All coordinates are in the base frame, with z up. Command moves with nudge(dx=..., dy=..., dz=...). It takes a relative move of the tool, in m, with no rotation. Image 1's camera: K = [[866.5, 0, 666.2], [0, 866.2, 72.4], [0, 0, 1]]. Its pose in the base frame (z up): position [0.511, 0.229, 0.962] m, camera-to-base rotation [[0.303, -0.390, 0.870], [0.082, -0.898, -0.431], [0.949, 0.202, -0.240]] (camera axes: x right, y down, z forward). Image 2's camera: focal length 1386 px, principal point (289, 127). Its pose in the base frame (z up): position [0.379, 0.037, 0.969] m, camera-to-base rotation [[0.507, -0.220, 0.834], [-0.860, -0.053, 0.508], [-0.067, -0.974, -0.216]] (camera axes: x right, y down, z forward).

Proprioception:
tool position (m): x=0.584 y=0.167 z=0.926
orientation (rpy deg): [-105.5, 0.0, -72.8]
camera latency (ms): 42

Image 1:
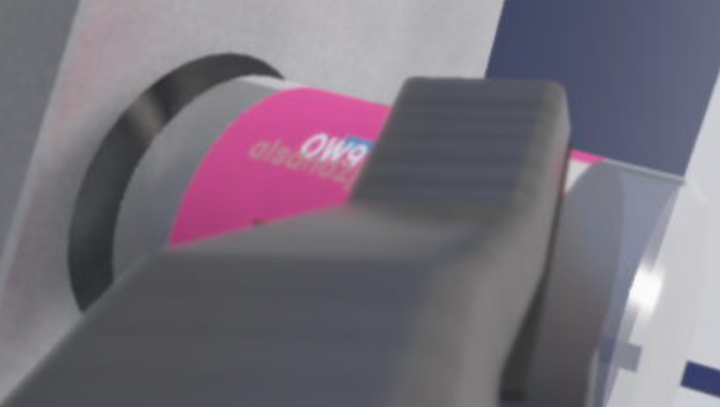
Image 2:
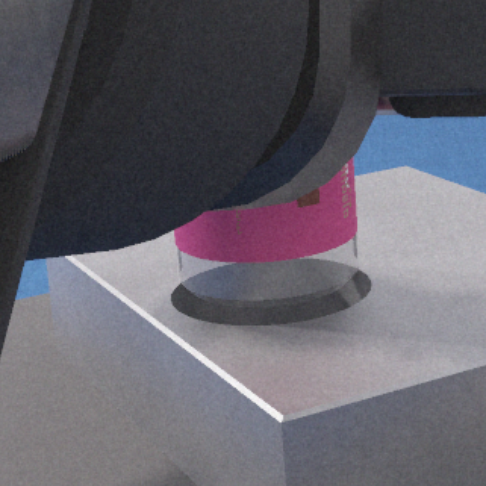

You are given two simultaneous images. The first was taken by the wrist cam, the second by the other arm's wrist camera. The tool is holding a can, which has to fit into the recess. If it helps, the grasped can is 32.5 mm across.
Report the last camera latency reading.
42 ms
